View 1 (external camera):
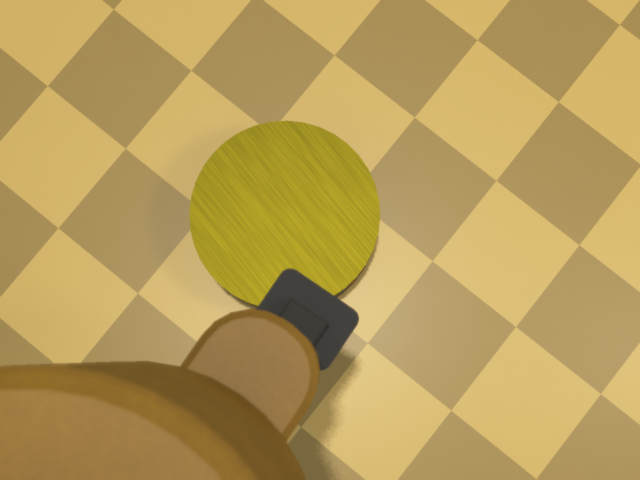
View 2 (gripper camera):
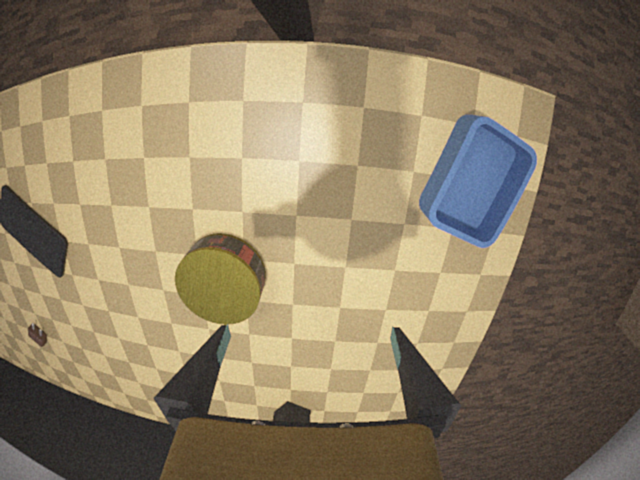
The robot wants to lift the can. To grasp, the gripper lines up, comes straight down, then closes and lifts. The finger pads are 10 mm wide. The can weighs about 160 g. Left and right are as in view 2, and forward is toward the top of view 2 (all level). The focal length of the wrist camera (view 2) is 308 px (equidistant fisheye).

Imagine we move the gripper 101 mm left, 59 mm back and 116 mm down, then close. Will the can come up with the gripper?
No

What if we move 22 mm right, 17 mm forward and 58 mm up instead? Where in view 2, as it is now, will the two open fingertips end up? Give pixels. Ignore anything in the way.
(241, 397) and (469, 390)

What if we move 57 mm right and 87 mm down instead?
(327, 259) and (437, 258)

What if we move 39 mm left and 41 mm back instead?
(187, 369) and (321, 378)

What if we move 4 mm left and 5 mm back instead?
(225, 336) and (383, 339)
